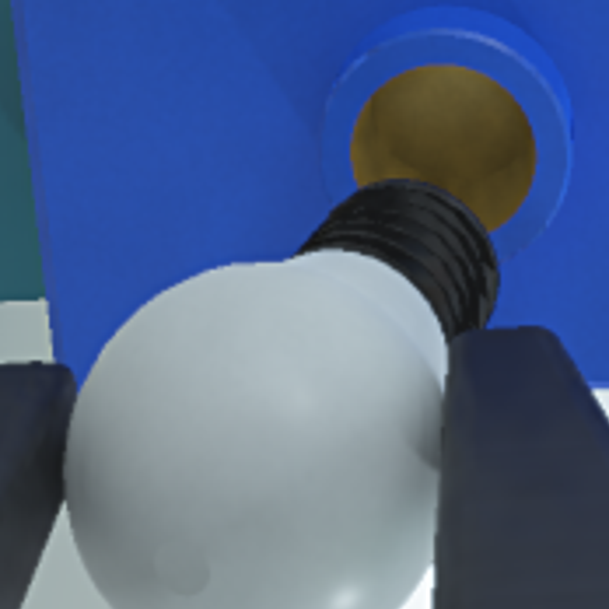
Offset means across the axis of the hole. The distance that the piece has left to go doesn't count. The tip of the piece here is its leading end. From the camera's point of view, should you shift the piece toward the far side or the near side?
The near side
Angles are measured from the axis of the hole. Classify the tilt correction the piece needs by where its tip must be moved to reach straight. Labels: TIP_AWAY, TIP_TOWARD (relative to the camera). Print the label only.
TIP_AWAY
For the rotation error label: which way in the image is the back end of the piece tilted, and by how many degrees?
Left, 12°
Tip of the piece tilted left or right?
Right
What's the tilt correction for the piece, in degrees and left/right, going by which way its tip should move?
12° left
